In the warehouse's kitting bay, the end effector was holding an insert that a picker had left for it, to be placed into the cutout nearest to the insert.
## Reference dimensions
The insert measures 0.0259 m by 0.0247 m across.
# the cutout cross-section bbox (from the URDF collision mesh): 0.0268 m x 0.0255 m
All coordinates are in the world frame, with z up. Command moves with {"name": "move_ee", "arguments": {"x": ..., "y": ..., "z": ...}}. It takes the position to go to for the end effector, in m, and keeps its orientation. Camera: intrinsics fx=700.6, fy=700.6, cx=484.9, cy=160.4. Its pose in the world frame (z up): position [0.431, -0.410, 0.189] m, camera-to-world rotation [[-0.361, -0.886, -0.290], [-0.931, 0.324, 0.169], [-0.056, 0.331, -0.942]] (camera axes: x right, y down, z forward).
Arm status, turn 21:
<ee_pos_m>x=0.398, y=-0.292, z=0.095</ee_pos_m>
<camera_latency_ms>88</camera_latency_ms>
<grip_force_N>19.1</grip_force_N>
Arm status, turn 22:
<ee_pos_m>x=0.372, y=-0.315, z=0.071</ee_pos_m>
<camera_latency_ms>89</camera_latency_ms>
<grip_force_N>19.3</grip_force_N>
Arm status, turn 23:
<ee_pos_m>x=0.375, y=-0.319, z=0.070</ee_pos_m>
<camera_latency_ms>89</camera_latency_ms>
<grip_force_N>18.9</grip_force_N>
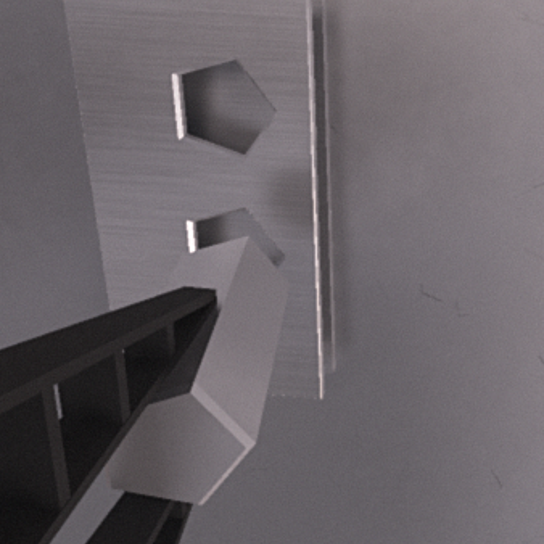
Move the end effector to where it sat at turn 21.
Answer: {"name": "move_ee", "arguments": {"x": 0.398, "y": -0.292, "z": 0.095}}
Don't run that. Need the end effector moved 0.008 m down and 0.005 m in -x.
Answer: {"name": "move_ee", "arguments": {"x": 0.370, "y": -0.319, "z": 0.062}}
